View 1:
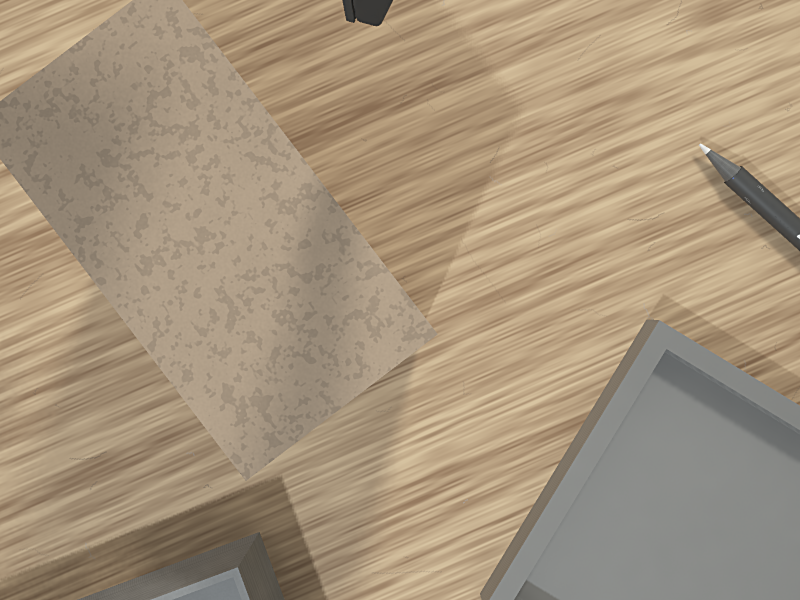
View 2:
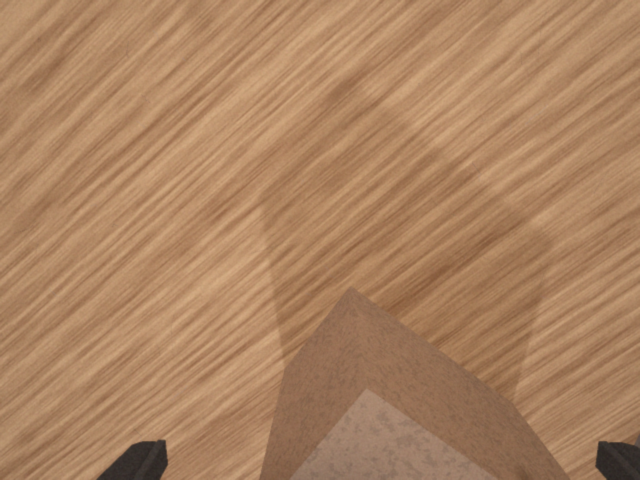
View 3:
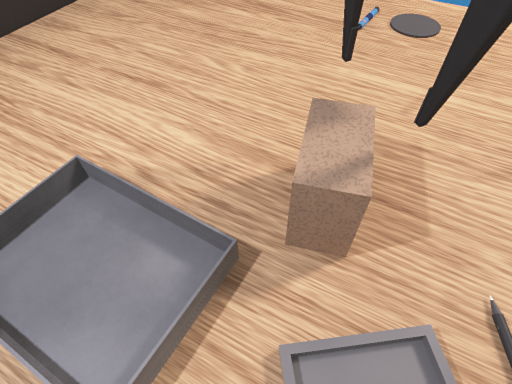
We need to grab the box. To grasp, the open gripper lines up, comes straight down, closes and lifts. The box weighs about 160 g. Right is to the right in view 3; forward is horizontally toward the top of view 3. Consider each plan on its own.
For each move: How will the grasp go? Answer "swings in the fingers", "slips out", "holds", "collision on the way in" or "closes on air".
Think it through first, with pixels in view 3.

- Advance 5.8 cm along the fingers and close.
Open fingertips: [337, 109] and [394, 169]
Their height above the table: 5.9 cm
Way in: clear.
The fingers overlap it by 3.7 cm from their tips.
They meet a corner or a slope.
That's too steep for friction to hold.
Answer: slips out

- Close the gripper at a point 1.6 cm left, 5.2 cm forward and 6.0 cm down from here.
Open fingertips: [317, 84] and [365, 134]
Their height above the table: 5.7 cm
Way in: a finger hits the box at [375, 106].
Answer: collision on the way in

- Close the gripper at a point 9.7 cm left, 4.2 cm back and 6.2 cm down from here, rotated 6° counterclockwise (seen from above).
Open fingertips: [246, 139] and [299, 206]
Their height above the table: 5.5 cm
Way in: a finger hits the box at [308, 176].
Answer: collision on the way in

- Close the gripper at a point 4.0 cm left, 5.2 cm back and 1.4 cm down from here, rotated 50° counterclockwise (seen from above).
Open fingertips: [282, 129] and [402, 151]
Their height above the table: 10.3 cm
Way in: clear.
Between the pads: nothing. They close 0.7 cm short of it.
Answer: closes on air

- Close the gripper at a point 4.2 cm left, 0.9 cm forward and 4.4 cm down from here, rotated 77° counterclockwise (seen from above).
Open fingertips: [276, 127] and [370, 114]
Their height above the table: 7.3 cm
Way in: clear.
The fingers overlap it by 2.3 cm from their tips.
They meet a corner or a slope.
That's too steep for friction to hold.
Answer: slips out

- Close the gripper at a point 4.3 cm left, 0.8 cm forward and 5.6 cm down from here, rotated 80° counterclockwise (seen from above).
Open fingertips: [275, 139] and [364, 123]
Their height above the table: 6.1 cm
Way in: clear.
The fingers overlap it by 3.6 cm from their tips.
They meet a corner or a slope.
That's too steep for friction to hold.
Answer: slips out

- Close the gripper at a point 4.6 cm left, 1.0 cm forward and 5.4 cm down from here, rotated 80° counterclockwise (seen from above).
Open fingertips: [272, 136] and [362, 120]
Their height above the table: 6.3 cm
Way in: clear.
The fingers overlap it by 3.4 cm from their tips.
They meet a corner or a slope.
That's too steep for friction to hold.
Answer: slips out

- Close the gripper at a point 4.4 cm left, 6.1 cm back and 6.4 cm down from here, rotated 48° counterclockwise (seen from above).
Open fingertips: [276, 174] and [382, 200]
Their height above the table: 5.3 cm
Way in: clear.
The fingers overlap it by 4.4 cm from their tips.
Width at the pads: 6.0 cm
Once gripped, the pads press on it about 5° from head-on.
Weight: about 160 g
Center of mass: [329, 177], 1.7 cm horizontally from the middle of where it's gripped
The pads can hold that.
Answer: holds
